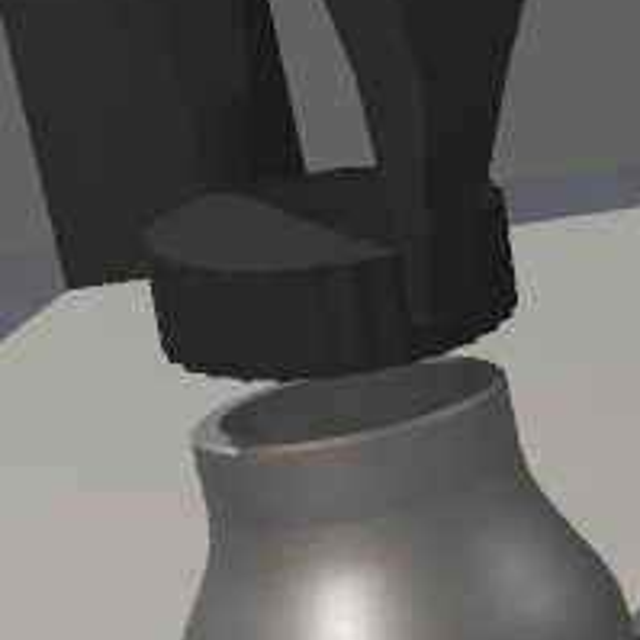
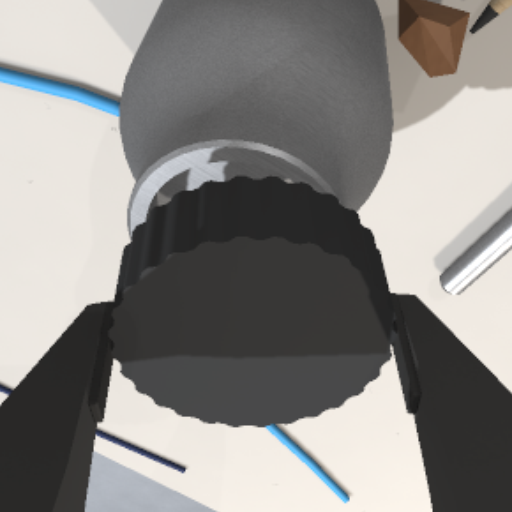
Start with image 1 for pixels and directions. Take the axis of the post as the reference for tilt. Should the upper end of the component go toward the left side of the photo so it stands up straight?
Yes

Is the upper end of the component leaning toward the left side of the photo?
No

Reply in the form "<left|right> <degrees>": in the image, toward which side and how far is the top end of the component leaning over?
right 3

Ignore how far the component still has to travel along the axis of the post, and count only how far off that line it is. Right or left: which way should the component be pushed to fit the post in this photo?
It should be pushed to the left.

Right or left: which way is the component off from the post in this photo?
It's off to the right.

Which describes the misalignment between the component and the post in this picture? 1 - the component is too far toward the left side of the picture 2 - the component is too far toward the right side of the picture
2

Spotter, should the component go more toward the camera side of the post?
No

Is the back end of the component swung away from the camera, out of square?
No

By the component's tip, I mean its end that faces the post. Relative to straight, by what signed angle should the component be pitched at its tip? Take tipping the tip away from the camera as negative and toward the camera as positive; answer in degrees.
+6°

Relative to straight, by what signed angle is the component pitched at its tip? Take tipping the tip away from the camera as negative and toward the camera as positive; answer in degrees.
-6°
